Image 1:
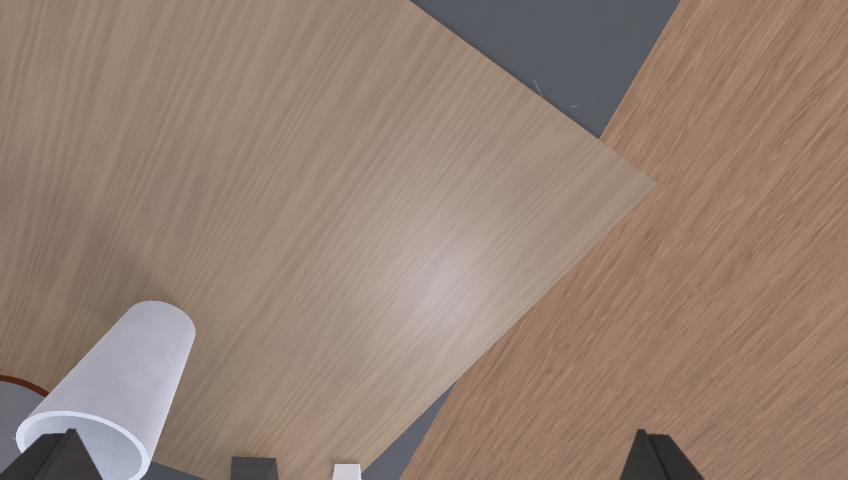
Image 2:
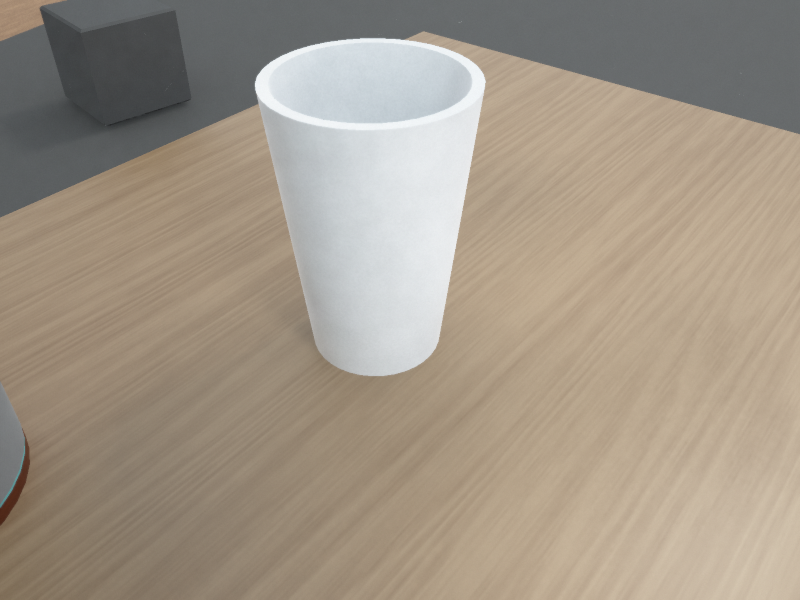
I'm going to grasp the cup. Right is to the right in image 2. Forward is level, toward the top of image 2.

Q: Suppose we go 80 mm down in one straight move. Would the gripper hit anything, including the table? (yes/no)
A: no
